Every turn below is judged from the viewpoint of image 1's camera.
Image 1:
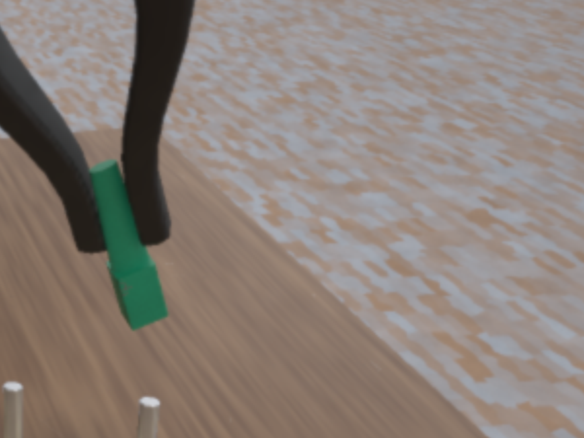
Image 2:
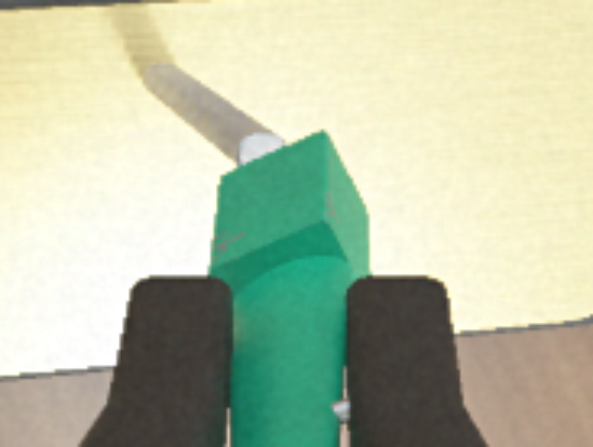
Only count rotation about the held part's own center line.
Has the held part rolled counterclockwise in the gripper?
yes
